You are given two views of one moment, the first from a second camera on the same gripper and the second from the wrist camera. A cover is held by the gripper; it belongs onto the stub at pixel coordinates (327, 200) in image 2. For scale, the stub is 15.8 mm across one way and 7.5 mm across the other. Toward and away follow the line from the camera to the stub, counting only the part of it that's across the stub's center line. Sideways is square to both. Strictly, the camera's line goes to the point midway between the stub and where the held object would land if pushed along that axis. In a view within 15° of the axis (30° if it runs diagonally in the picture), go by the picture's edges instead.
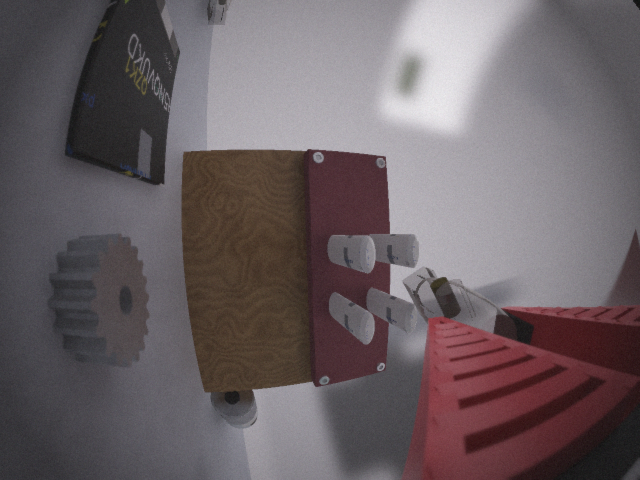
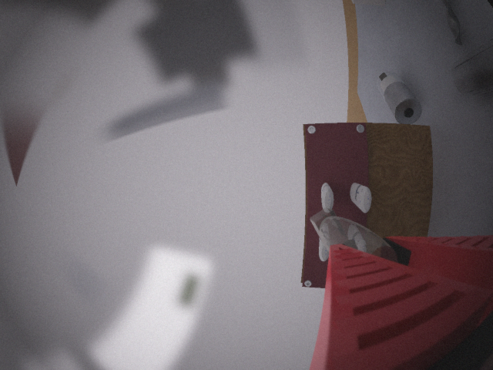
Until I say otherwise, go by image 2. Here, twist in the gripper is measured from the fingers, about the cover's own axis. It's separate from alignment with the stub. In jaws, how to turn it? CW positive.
+30.4°
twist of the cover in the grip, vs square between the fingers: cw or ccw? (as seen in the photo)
ccw
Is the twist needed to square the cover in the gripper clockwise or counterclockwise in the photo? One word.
clockwise
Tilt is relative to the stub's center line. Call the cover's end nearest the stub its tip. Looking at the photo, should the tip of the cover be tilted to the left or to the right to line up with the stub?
To the right.
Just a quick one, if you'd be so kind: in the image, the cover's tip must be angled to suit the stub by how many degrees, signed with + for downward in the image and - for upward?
-1.7°
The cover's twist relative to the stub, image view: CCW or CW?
CCW
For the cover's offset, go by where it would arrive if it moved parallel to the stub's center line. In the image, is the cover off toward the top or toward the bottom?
Bottom
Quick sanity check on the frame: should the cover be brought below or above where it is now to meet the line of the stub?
Above
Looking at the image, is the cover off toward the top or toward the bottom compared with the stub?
It's off toward the bottom of the image.
